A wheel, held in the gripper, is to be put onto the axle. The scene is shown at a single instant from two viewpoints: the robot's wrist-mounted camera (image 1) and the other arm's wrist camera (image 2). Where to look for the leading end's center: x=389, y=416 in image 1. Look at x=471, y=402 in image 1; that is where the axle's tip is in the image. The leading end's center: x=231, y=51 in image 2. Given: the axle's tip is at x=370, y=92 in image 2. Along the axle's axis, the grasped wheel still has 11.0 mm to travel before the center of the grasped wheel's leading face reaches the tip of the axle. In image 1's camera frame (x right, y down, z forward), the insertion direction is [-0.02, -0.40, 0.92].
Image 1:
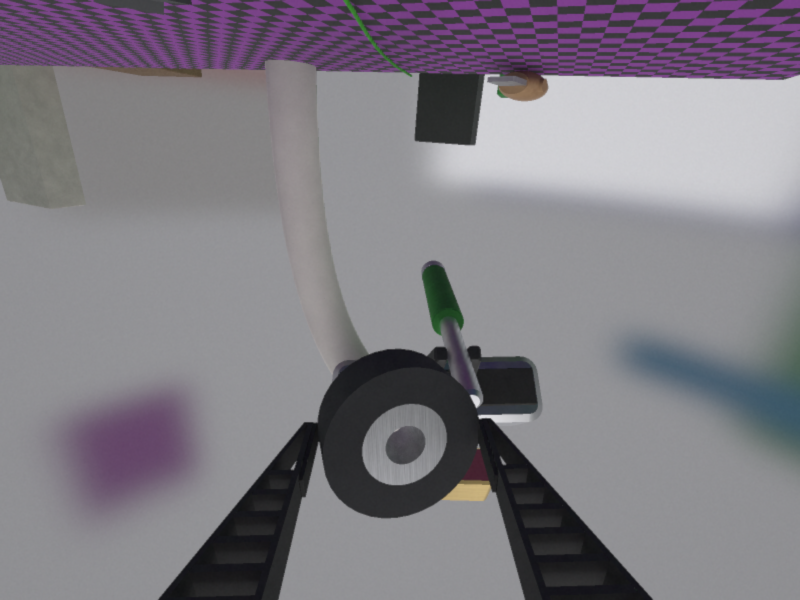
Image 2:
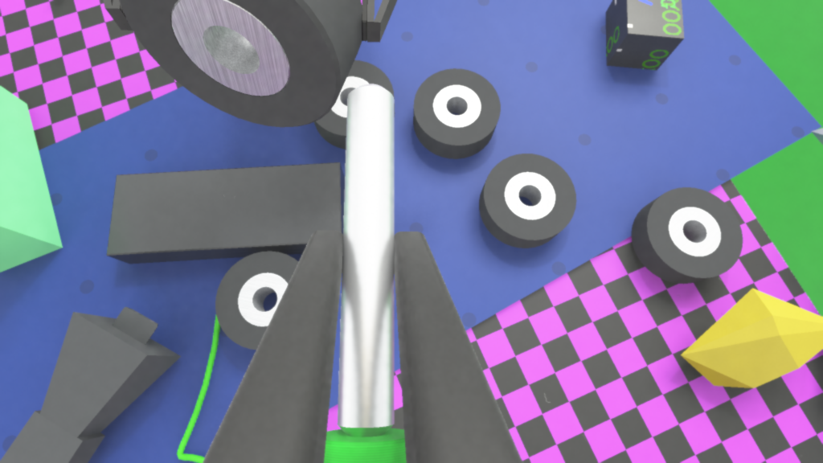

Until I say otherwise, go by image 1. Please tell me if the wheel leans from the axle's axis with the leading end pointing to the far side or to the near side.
Far side

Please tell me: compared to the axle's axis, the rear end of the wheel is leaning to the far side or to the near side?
Near side

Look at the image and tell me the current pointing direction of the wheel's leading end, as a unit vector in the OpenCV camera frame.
[-0.29, -0.19, 0.94]

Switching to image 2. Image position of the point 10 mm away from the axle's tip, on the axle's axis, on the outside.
x=371, y=50

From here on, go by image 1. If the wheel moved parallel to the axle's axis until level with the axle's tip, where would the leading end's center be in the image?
x=389, y=395

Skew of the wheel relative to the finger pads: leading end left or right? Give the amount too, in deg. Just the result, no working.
Left, 15.8°

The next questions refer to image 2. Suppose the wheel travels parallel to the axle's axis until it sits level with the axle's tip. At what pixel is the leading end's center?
x=226, y=97

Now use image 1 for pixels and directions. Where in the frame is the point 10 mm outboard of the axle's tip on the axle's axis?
x=476, y=421

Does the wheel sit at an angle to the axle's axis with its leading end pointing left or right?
Left

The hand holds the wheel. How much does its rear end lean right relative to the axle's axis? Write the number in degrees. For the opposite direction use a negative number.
17.2

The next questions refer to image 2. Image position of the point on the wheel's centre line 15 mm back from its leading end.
x=259, y=6

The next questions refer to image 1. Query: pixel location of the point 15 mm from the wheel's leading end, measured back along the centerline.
x=403, y=440

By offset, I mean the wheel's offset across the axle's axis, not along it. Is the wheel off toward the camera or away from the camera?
toward the camera

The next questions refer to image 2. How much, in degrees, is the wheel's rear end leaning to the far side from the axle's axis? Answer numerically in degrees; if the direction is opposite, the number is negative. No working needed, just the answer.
8.4

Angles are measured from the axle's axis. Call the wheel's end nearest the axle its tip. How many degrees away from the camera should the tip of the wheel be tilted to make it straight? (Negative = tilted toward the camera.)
8.4°
